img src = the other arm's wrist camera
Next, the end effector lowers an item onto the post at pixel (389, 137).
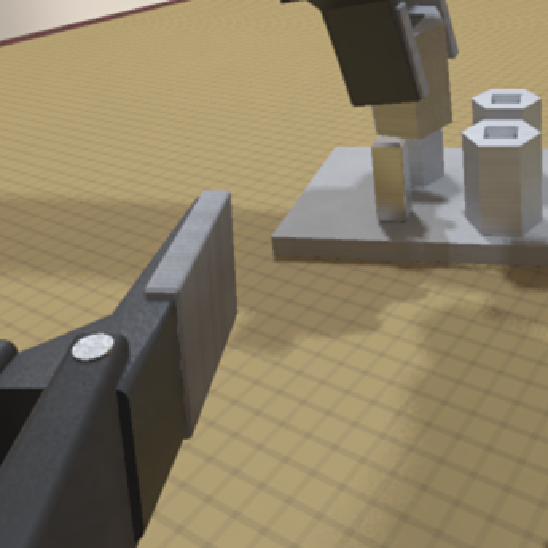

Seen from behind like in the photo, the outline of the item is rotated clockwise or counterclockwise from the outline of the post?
clockwise
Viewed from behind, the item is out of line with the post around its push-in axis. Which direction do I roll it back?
Counterclockwise
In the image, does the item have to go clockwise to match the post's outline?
No.
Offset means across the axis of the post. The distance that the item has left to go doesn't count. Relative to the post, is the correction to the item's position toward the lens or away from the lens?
Away from the lens
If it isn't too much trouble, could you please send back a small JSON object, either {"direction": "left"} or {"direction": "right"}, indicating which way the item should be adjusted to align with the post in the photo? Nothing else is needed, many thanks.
{"direction": "left"}
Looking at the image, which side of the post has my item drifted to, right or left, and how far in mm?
Right, 8.9 mm
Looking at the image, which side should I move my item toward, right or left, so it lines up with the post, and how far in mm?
Left, 8.9 mm
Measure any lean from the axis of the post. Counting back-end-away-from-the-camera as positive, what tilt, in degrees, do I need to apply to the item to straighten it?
10 degrees
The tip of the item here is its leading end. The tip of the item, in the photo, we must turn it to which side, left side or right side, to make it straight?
left
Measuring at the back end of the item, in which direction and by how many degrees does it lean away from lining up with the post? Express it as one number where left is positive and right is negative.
+2°
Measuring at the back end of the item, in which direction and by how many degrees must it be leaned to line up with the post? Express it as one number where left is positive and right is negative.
-2°
